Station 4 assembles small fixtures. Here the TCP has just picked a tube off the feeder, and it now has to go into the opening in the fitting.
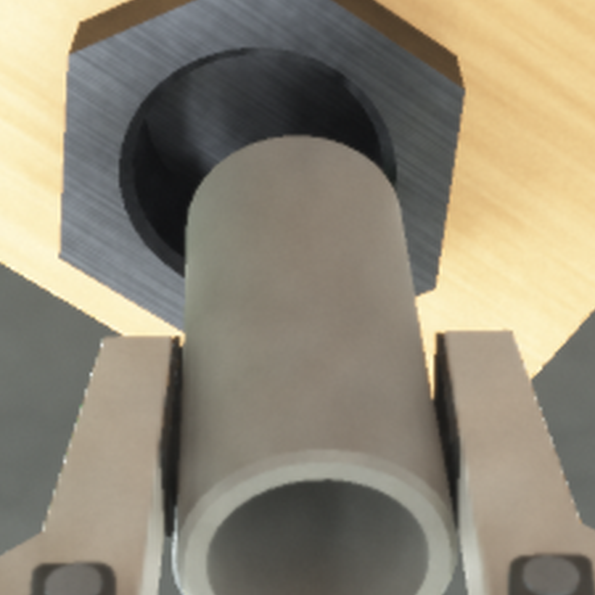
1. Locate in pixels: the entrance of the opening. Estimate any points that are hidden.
x=257, y=176
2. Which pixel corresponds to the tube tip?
x=294, y=227
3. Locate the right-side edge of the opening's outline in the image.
x=383, y=178
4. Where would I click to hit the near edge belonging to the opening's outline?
x=259, y=59
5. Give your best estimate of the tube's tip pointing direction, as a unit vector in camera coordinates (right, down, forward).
[-0.04, -0.49, 0.87]
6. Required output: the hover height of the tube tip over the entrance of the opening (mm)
3.3
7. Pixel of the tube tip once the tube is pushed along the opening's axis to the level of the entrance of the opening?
x=294, y=215
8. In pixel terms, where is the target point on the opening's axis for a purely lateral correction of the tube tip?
x=257, y=188
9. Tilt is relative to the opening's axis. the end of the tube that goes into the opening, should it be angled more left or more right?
right
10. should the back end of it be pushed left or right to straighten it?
left
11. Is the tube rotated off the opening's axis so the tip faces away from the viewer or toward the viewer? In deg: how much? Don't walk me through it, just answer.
6° toward
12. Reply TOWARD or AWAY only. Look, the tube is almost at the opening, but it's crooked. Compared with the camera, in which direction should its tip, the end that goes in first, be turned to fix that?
AWAY
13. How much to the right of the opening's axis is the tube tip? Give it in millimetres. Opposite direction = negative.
+4.7
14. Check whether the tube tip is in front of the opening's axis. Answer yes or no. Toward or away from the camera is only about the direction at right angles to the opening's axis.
no
